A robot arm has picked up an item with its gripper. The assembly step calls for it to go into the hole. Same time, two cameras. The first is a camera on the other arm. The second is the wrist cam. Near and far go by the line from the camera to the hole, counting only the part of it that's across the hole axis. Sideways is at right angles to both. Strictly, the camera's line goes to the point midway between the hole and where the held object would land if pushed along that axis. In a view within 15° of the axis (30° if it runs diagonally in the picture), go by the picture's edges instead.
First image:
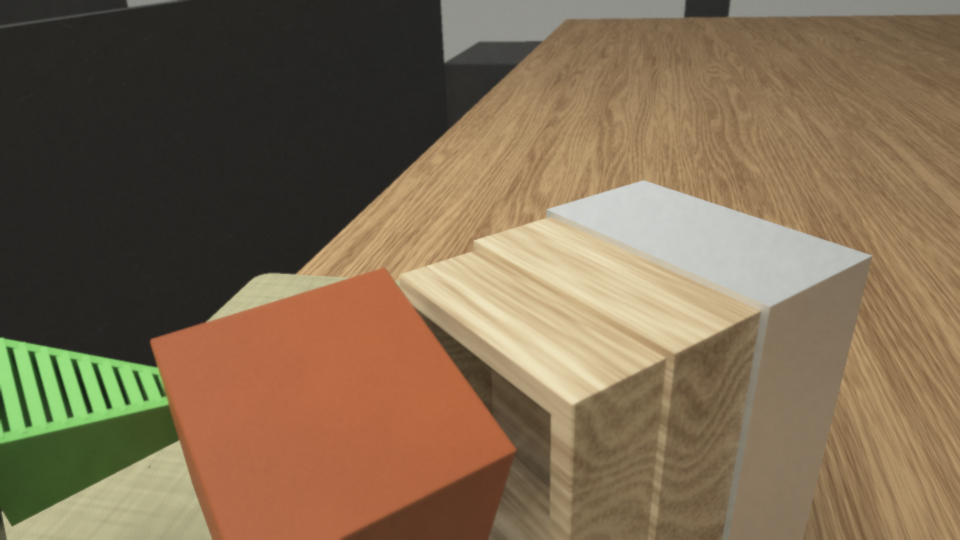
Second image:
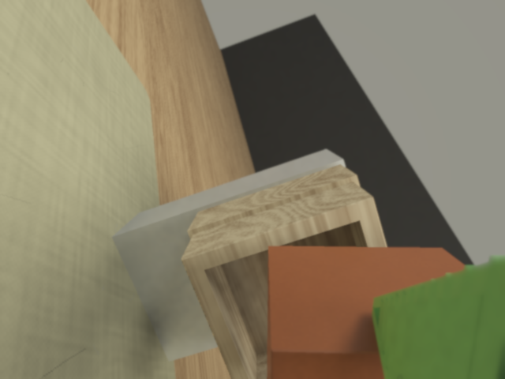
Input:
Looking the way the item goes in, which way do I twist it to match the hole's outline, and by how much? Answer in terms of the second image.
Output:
Counterclockwise, 19°
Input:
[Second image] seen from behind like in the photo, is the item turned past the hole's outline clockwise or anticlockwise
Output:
clockwise
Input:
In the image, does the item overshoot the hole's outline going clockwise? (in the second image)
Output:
Yes.
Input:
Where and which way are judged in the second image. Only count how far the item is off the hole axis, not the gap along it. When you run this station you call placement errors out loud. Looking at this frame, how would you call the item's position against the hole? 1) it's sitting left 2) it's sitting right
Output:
2
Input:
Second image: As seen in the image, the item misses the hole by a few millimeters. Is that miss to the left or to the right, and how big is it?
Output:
To the right, 13 mm
